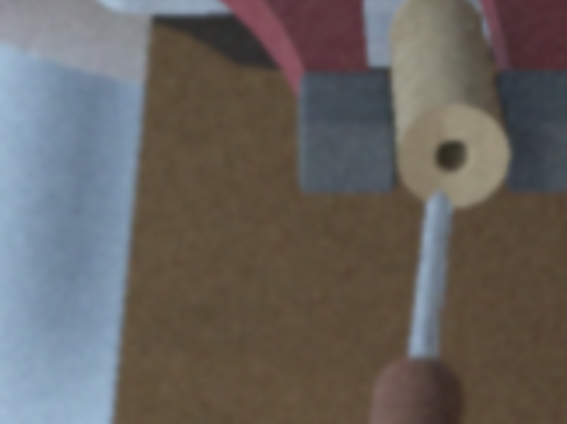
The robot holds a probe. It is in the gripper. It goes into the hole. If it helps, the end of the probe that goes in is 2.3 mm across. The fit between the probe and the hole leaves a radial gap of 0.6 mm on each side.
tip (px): (441, 191)
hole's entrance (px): (453, 156)
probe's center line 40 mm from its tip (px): (420, 388)
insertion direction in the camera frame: [0.01, -0.39, 0.92]
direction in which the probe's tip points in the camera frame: [0.10, -0.39, 0.92]
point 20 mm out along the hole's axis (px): (464, 237)
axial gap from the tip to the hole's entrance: 12 mm
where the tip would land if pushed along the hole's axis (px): (435, 144)
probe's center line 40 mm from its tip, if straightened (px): (464, 389)
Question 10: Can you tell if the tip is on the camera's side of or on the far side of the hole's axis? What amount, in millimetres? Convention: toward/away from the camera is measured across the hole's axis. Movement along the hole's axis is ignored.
camera's side, 2 mm
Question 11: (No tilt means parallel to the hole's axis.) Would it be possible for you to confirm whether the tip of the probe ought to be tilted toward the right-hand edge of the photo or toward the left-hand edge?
It ought to be tilted toward the left-hand edge.
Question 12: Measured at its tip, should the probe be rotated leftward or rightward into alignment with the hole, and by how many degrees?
Leftward, 5°
